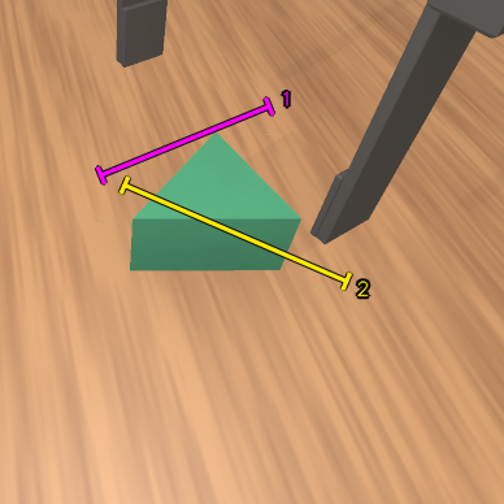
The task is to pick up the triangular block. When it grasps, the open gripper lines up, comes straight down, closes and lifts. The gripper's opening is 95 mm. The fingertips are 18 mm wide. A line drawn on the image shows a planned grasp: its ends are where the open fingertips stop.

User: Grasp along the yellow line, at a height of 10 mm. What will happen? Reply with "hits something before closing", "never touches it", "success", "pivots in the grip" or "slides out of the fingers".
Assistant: success
